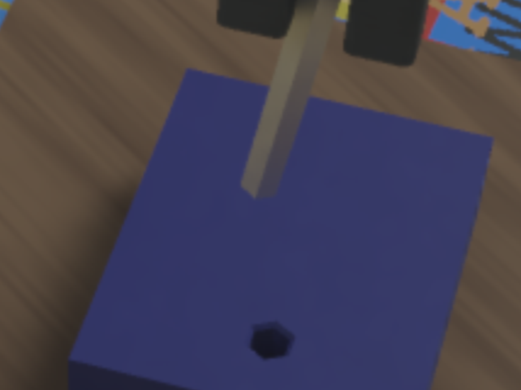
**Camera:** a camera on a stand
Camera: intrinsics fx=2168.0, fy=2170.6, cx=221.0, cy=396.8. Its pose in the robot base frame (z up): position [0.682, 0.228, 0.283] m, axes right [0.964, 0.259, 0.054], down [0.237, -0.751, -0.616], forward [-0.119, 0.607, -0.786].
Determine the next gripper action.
Tilt the grasped part's back end 6.6 degrees to the left and 11.8 degrees further from the camera, pivoting on its tip. Move the grasped part 3.9 mm to the right and 2.6 mm nearer to the camera. Then guide it straight in.
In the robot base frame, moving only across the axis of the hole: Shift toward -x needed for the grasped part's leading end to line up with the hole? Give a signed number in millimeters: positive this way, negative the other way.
-4.3
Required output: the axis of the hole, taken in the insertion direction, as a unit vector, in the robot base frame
[0.00, 0.00, -1.00]
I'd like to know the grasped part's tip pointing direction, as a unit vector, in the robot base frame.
[-0.15, 0.18, -0.97]
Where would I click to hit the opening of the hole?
(269, 340)
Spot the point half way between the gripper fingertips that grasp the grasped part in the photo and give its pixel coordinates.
(320, 27)
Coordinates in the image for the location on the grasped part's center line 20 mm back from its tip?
(284, 107)
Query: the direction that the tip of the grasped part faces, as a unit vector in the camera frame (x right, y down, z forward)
[-0.15, 0.43, 0.89]
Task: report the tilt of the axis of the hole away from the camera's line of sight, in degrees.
39.8 degrees
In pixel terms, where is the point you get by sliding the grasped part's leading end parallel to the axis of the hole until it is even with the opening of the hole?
(246, 325)
